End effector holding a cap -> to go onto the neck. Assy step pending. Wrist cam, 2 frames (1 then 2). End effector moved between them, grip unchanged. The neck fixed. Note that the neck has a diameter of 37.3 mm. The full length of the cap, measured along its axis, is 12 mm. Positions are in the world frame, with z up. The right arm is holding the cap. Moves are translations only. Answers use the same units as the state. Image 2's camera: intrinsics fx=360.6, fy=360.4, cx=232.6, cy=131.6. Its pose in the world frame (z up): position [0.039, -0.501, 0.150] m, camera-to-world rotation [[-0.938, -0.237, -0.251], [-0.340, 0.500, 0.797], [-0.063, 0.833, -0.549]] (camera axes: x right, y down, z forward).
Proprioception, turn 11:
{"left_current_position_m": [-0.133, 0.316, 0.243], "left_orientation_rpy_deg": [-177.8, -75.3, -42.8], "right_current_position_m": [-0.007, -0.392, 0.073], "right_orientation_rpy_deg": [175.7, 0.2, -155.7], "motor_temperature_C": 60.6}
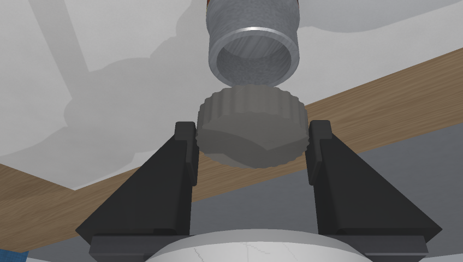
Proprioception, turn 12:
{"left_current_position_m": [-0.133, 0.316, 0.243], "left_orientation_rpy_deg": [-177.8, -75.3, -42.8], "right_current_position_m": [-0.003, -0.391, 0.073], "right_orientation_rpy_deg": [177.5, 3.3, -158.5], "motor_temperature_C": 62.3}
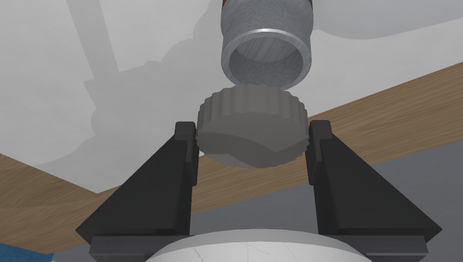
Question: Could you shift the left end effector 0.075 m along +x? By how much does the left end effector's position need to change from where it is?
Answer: [0.075, 0.000, 0.000]
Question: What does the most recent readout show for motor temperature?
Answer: 62.3 C
